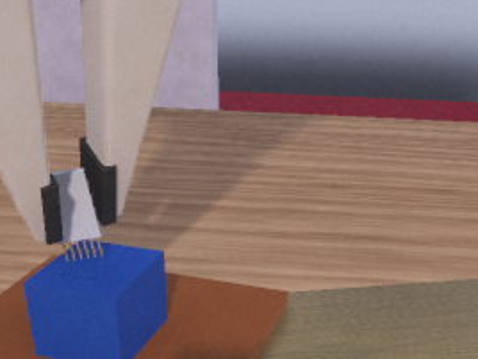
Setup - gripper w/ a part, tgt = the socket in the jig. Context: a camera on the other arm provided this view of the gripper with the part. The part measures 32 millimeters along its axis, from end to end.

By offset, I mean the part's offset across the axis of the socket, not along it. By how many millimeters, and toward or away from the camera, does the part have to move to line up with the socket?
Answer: 11.8 mm toward the camera.
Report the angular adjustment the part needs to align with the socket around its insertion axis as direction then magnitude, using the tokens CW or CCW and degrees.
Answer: CW 20
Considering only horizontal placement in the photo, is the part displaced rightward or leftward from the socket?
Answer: It's displaced rightward.
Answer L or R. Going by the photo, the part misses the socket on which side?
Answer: R
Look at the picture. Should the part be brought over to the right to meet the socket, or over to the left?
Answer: left
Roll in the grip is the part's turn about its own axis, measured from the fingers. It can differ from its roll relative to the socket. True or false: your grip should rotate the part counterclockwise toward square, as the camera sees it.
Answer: True
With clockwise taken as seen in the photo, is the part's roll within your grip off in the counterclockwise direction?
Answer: No
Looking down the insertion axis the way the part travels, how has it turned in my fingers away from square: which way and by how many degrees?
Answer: Clockwise, 31 degrees
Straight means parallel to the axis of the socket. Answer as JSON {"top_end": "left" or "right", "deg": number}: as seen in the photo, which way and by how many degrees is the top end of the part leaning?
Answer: {"top_end": "left", "deg": 9}
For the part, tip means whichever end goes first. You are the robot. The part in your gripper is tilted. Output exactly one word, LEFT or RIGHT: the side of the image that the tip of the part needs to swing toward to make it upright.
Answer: LEFT
